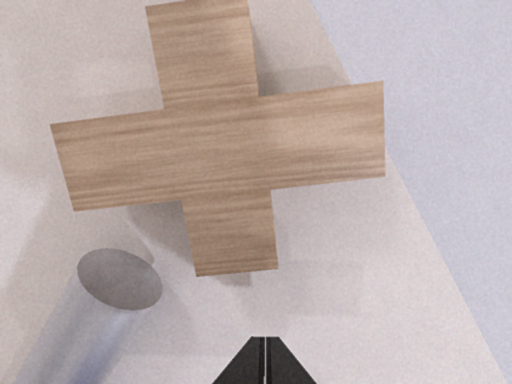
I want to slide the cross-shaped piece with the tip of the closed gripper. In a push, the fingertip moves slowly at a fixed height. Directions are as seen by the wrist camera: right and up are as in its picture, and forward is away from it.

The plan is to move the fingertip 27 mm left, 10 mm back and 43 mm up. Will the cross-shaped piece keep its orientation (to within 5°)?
No.

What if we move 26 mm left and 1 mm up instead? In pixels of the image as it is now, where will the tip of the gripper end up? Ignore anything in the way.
(193, 339)

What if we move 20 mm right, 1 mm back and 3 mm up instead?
(323, 336)
